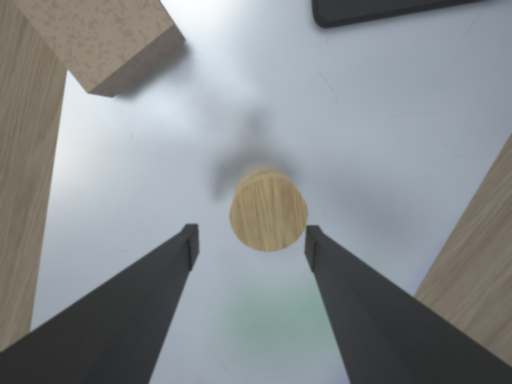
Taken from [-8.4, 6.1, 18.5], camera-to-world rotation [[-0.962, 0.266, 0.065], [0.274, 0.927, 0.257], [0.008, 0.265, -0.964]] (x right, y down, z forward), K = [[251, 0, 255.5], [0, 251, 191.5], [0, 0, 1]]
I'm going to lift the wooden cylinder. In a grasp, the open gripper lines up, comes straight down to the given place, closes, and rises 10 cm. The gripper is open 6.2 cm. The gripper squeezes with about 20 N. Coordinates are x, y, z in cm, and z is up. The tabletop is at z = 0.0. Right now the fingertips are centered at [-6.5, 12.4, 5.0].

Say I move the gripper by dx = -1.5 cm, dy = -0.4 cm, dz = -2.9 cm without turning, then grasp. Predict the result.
It's held firmly, and lifts cleanly.
